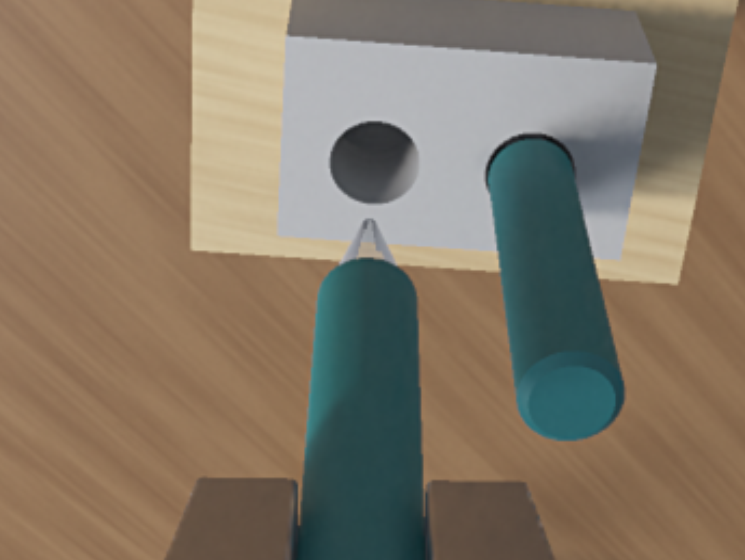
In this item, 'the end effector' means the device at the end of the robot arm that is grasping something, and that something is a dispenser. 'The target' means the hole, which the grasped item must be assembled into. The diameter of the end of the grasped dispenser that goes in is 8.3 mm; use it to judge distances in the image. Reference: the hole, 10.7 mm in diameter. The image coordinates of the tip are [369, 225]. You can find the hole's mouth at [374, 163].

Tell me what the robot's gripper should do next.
It's lined up and straight, so slide it straight in.
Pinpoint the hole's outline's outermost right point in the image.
[420, 164]
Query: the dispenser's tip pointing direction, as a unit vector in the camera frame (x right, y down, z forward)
[0.01, -0.55, 0.83]
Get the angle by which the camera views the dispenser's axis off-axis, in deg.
26.9°
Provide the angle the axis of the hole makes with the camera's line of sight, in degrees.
24.6°
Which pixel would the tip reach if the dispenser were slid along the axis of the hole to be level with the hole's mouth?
[370, 158]
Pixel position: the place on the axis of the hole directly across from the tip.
[373, 230]
